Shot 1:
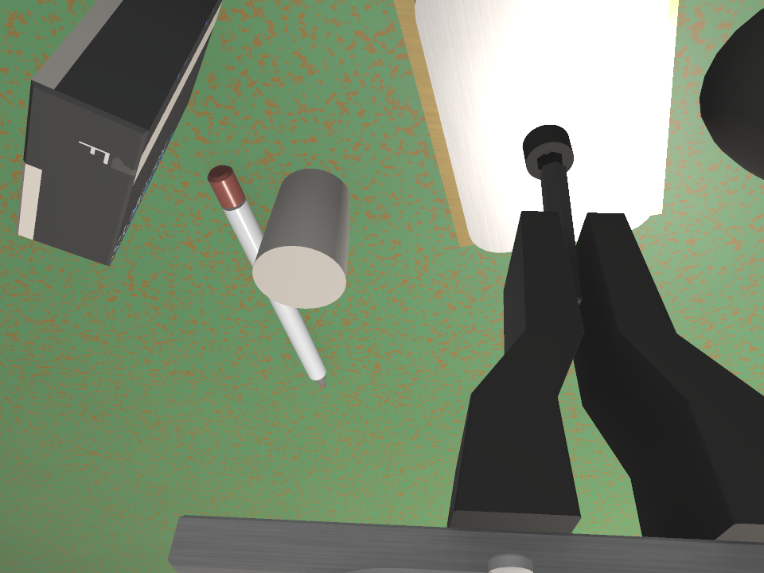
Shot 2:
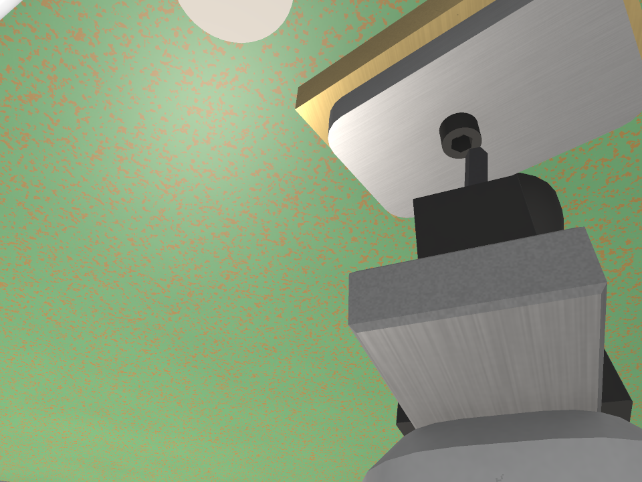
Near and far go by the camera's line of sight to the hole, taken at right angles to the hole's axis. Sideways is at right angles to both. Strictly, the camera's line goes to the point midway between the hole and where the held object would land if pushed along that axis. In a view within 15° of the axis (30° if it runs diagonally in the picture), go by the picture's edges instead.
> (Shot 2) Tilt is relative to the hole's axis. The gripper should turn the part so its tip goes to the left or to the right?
So the tip goes to the left.

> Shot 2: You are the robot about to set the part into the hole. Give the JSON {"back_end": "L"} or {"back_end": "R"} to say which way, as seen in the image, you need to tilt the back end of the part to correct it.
{"back_end": "R"}

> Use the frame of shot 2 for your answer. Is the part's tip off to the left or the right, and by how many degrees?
The right, 9°

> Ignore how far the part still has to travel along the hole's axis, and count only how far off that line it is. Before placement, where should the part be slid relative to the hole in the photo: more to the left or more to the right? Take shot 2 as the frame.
It should be slid more to the left.

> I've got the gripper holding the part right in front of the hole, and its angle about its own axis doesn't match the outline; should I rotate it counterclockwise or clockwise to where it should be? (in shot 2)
Rotate it 16° counterclockwise.

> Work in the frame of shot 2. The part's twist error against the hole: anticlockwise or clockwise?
The twist error is clockwise.

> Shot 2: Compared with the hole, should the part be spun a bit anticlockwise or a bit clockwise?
anticlockwise

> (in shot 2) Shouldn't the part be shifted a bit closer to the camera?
No

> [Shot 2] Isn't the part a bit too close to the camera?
Yes
